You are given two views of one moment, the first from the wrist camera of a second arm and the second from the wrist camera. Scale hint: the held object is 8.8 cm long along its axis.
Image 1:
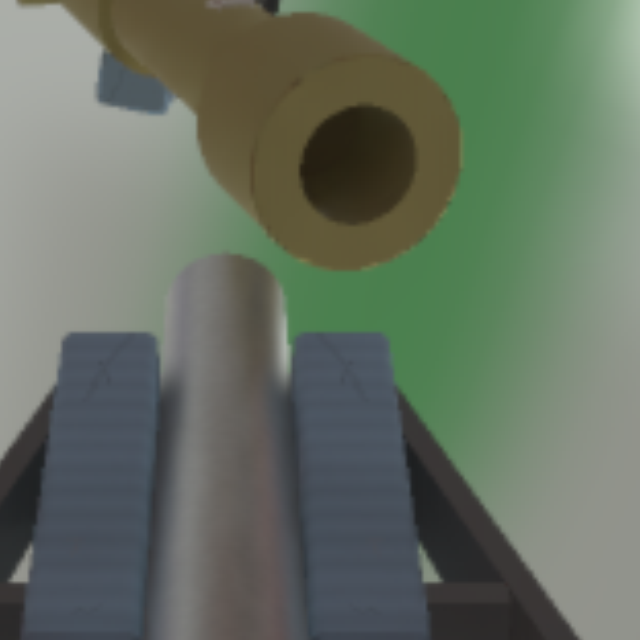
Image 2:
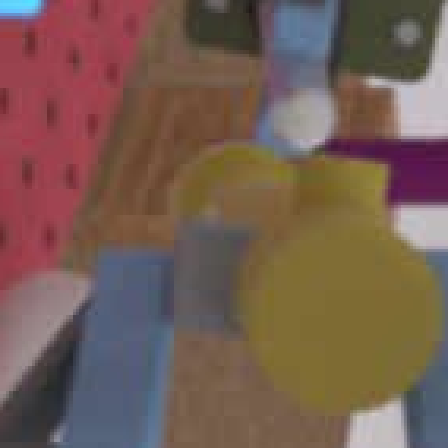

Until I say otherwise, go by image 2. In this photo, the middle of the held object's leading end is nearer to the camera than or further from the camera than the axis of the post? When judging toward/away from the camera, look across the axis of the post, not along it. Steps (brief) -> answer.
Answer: Image 2: leading end at [235, 206], post at [302, 120]
Image 1: leading end at [359, 165], post at [225, 302]
Let g be the gap along the axis, d the offset away from image 2's camera, and s the offset to the right in image 2
s ≈ -9.7 mm
In image 2 it looks 9.5 mm out along the axis: 0.32 g + 0.95 d + 0.07 s = 9.5
In image 1 it looks 10.3 mm out along the axis: 0.39 g - 0.22 d - 0.89 s = 10.3
Solving: g = 8.7 mm, d = 7.8 mm
Answer: Further
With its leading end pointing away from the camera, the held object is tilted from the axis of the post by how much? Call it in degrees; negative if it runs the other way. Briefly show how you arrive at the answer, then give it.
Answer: Leading end at [235, 206]
50 mm back along its center line: [282, 253]
If it were straight, that would be at [240, 394]
The difference has a component of 126.9 px nearer to the camera
At about 9.36 px/mm, that's 126.9 / 9.36 = 13.6 mm
Its tail end leans asin(13.6 / 50) = 16° that way, so its leading end points further from the camera
Answer: 16
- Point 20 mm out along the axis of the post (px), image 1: [225, 206]
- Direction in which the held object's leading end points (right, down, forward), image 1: [0.29, 0.35, -0.89]
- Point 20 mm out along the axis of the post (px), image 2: [311, 173]
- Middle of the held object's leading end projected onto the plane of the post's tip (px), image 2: [234, 183]
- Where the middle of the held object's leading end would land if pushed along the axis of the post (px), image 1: [366, 205]
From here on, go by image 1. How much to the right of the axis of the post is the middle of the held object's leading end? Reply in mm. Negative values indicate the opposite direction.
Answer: 10.6
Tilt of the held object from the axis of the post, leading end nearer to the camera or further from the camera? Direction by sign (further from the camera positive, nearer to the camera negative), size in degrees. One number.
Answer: -1
